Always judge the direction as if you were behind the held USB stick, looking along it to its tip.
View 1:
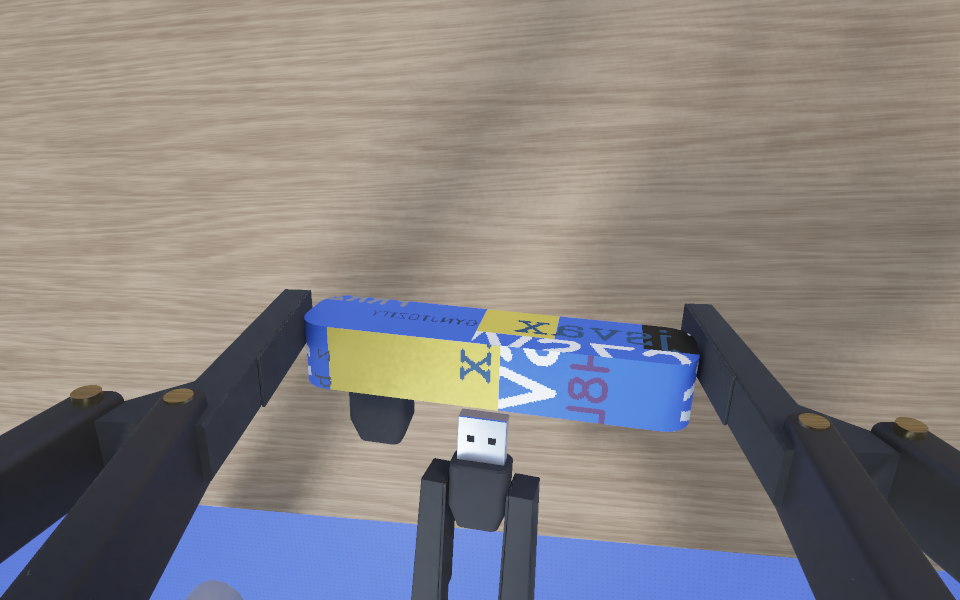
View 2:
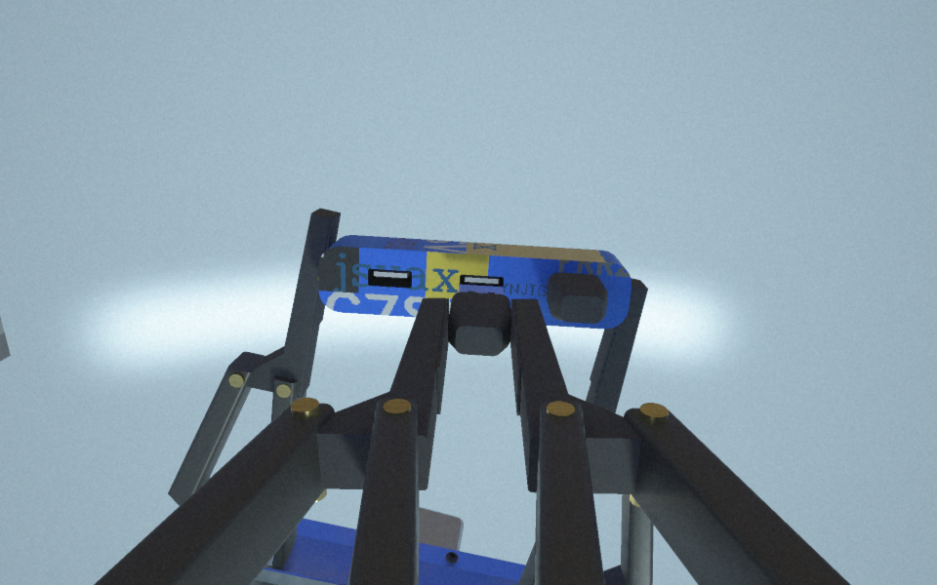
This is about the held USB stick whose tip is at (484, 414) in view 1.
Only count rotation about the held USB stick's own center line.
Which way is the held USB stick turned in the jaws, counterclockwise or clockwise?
Clockwise
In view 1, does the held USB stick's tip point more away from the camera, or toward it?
Toward
